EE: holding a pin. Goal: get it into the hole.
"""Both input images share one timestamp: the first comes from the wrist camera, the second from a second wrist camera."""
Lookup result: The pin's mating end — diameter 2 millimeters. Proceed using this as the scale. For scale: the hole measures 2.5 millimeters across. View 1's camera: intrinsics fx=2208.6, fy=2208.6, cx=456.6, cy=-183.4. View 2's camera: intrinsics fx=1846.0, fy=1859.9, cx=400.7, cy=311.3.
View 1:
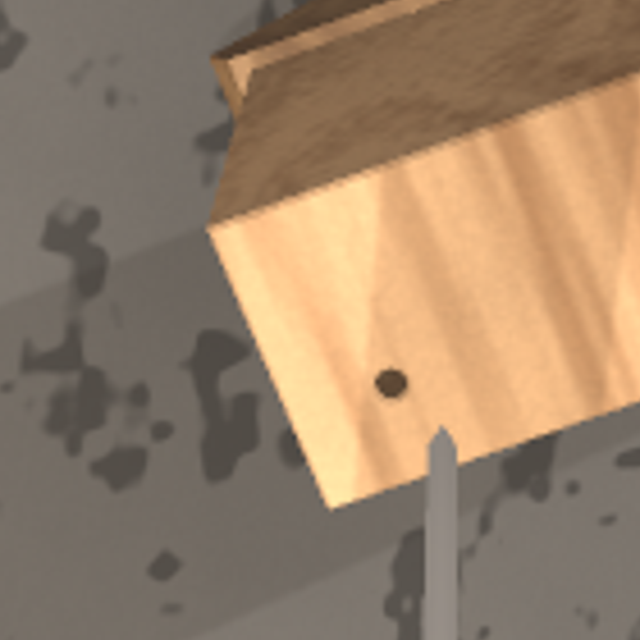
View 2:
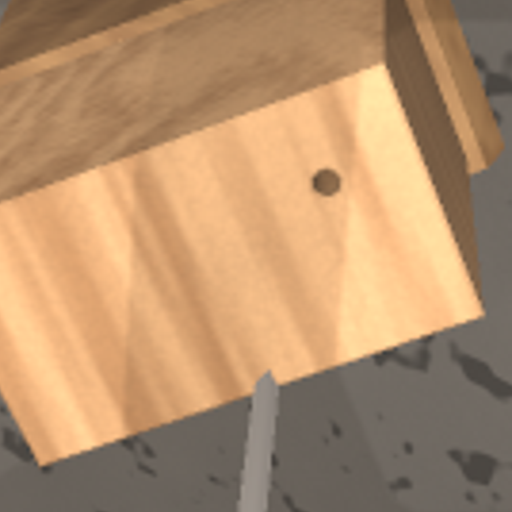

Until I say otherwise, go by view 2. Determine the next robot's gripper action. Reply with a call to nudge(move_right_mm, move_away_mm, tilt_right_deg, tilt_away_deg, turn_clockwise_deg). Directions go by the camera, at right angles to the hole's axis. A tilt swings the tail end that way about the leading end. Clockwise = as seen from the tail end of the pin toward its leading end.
nudge(3.5, -7.8, 0, 0, 0)
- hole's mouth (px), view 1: (390, 385)
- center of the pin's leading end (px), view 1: (442, 427)
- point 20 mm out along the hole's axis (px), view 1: (382, 515)
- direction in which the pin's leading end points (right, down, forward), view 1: [0.00, -0.21, 0.98]
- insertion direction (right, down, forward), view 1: [0.00, -0.21, 0.98]
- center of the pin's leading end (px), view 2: (268, 371)
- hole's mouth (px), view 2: (326, 184)
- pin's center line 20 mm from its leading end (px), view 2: (253, 505)
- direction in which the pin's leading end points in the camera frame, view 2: [-0.01, -0.45, 0.89]
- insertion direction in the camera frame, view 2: [-0.01, -0.45, 0.89]
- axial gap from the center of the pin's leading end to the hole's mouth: 21.1 mm
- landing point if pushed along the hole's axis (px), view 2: (281, 260)
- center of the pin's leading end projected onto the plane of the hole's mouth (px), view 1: (444, 299)
